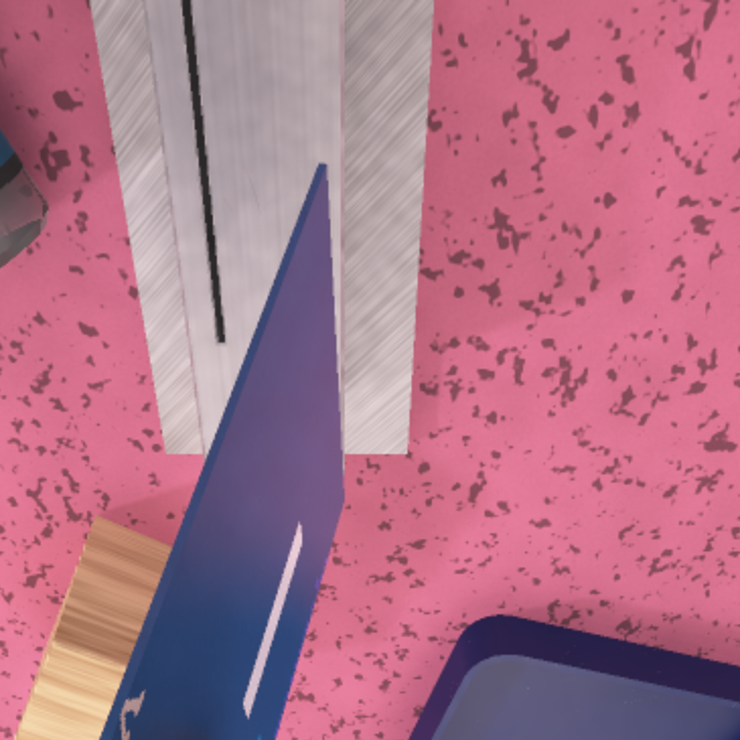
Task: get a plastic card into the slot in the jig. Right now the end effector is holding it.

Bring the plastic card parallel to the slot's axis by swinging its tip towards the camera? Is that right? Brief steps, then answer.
Tip at [334, 365]
50 mm back along its center line: [232, 687]
If it were straight, that would be at [330, 602]
The difference has a component of 124.7 px away from the camera
At about 7.2 px/mm, that's 124.7 / 7.2 = 17.3 mm
Its back end leans asin(17.3 / 50) = 20° that way, so its tip points towards the camera
So: no
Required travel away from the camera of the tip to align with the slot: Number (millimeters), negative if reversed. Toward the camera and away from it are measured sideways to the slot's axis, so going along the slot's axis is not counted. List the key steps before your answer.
Tip at [334, 365], slot at [204, 180]
Gap along the axis ≈ 50.9 mm
Pushed straight in, it lands at [337, 233]
Its miss has a component of 15.2 px away from the camera
Scale that way ≈ 6.43 px/mm
Offset = 15.2 / 6.43 = 2.4 mm
So: -2.4
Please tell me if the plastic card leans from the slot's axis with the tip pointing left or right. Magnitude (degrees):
8° right
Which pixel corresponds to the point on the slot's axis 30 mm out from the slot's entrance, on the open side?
[181, 244]
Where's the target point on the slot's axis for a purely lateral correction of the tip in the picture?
[160, 303]
